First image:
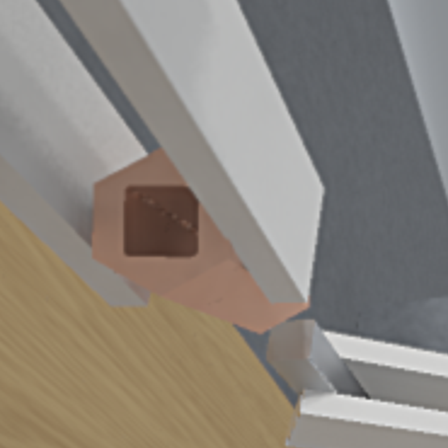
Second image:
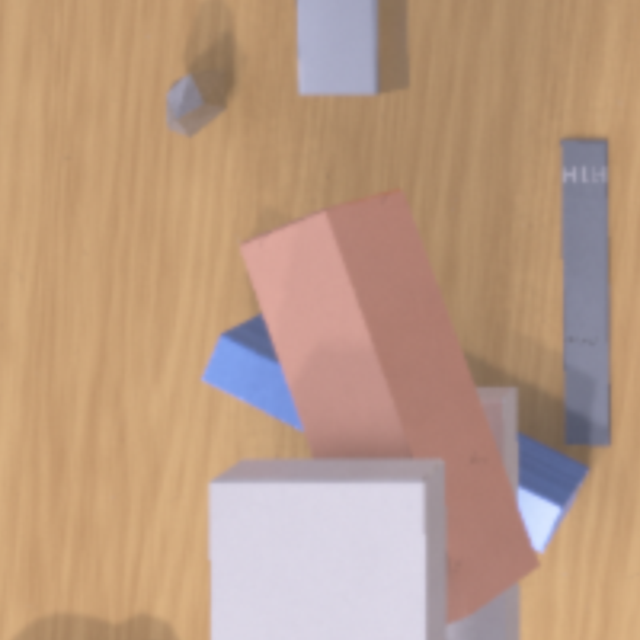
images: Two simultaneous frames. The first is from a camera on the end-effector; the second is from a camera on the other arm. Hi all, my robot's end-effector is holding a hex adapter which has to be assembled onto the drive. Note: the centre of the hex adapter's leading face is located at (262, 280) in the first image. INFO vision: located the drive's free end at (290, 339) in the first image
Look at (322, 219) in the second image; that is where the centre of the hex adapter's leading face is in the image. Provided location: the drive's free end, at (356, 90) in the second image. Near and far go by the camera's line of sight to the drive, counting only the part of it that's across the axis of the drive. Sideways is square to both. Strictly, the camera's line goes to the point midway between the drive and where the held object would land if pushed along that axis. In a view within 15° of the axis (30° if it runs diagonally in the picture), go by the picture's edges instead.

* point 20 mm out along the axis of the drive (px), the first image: (226, 260)
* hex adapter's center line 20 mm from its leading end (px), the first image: (207, 248)
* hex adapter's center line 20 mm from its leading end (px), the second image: (406, 454)
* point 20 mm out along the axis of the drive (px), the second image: (362, 334)
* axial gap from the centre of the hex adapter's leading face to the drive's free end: 11 mm
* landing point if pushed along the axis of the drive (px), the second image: (318, 90)
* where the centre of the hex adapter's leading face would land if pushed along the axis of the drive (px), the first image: (292, 320)
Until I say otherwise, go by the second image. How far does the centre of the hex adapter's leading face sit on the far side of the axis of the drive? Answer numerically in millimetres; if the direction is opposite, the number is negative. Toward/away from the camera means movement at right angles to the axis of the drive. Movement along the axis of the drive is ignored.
2
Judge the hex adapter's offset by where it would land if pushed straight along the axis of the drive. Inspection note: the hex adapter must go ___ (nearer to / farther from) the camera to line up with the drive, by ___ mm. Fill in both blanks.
Nearer to, 2 mm
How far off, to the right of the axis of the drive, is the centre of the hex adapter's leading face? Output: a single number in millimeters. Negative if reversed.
-3
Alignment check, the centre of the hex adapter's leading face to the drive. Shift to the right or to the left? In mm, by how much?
right, 3 mm
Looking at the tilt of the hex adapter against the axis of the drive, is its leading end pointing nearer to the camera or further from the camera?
further
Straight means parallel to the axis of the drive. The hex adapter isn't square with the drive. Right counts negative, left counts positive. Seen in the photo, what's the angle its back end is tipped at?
-16°
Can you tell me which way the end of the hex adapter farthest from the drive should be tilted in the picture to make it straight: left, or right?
Left
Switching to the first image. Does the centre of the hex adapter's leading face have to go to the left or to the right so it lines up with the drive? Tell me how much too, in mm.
left, 2 mm
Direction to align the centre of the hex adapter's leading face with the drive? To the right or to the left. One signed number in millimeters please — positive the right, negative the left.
-2
